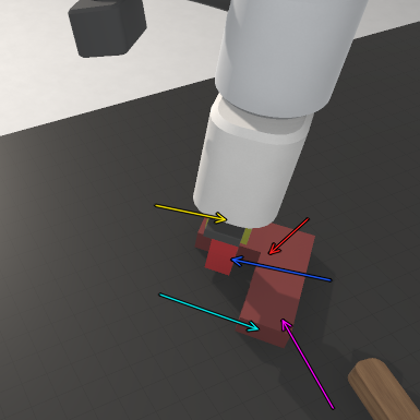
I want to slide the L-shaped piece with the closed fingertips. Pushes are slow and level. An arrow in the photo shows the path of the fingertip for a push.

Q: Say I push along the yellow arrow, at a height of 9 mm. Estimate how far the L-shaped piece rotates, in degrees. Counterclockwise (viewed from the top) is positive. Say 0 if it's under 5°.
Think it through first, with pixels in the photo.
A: The push goes from [155, 205] to [225, 219].
In the photo, it goes mostly right.
The center of mass is at [261, 264].
The push's line passes above the center of mass.
Pushing right, above the center of mass, turns it clockwise.
Answer: -12
